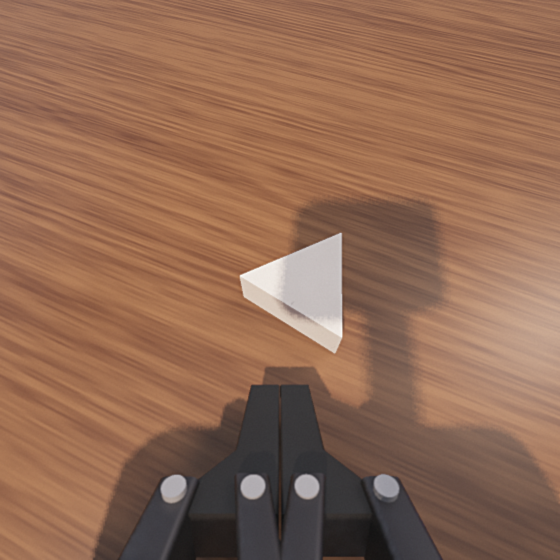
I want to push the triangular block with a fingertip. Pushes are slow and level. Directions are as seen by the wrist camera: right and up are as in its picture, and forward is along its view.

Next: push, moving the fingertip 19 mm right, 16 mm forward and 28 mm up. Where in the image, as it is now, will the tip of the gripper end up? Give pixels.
(338, 302)

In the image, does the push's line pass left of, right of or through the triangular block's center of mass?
Right of it

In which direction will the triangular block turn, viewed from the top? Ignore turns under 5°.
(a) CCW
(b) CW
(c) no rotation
a

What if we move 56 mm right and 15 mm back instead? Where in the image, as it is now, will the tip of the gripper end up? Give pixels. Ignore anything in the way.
(512, 424)
